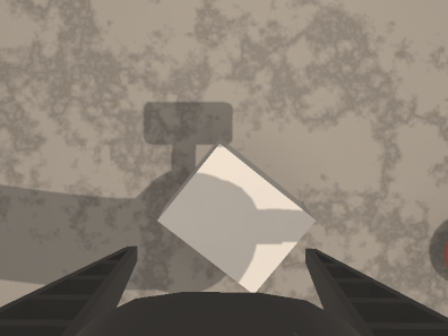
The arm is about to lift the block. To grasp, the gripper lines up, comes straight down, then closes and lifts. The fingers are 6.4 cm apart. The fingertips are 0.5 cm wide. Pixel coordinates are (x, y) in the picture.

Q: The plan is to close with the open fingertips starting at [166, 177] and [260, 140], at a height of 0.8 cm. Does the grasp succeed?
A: No.
